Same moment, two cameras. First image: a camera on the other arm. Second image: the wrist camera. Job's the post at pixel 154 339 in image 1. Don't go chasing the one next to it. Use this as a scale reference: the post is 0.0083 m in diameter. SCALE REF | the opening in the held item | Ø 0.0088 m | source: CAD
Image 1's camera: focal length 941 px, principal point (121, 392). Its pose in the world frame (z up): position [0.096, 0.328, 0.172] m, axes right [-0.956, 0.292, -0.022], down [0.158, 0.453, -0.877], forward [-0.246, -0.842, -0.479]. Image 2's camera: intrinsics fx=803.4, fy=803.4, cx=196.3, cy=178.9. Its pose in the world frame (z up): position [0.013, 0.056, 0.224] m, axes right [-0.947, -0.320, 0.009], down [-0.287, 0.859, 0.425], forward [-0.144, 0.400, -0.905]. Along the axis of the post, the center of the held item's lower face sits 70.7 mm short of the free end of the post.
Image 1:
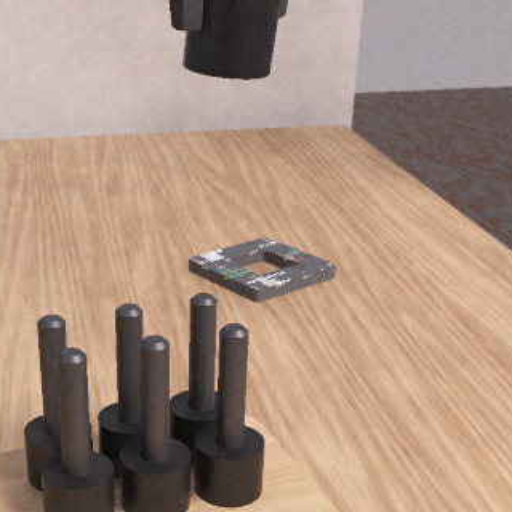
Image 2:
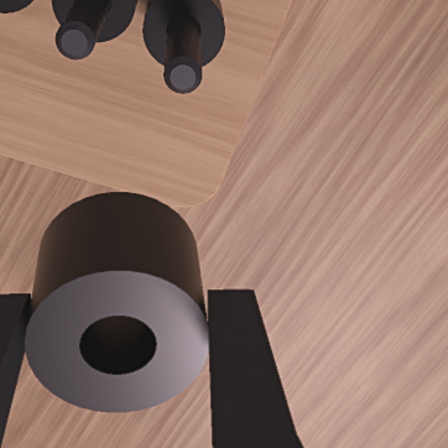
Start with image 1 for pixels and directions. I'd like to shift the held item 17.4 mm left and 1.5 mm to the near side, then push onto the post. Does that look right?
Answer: No. Swing the held item's back end 6° left, pivoting on its leading end. Then make that move, and guide it straight on.

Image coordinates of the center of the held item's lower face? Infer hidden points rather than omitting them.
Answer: (225, 70)

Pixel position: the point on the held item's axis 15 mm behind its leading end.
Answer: (234, 3)

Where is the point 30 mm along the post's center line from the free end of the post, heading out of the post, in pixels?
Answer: (154, 234)

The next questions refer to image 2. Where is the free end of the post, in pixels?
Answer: (74, 42)

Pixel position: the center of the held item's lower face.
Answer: (118, 258)

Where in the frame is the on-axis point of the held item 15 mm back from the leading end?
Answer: (118, 333)

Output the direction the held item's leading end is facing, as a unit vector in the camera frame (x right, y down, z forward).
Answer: [-0.08, -0.49, 0.87]

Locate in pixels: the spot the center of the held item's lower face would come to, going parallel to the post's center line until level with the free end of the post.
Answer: (145, 87)

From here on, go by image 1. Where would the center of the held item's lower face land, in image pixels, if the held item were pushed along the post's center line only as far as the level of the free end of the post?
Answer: (217, 337)
